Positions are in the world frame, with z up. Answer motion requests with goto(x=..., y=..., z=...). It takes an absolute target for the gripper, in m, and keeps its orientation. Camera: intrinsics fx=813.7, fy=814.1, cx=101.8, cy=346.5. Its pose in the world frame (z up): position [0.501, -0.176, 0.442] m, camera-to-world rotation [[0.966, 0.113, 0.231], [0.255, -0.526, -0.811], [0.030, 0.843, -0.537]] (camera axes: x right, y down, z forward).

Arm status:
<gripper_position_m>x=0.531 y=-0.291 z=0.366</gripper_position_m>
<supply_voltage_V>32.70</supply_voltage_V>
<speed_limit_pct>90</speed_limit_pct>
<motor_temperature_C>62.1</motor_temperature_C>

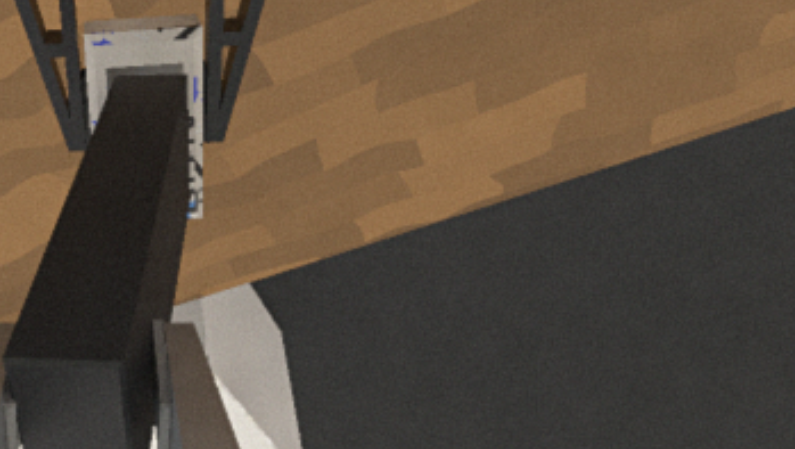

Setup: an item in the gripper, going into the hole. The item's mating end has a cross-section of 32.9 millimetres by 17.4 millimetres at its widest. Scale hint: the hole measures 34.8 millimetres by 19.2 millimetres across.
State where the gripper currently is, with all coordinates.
x=0.531 y=-0.291 z=0.366
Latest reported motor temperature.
62.1 C
